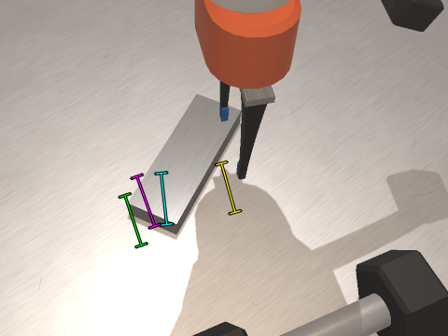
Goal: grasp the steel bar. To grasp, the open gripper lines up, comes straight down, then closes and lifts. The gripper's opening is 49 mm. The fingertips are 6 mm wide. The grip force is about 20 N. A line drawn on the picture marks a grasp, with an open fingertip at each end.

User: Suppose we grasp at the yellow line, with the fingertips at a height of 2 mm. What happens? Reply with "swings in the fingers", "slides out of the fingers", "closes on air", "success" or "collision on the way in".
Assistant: collision on the way in
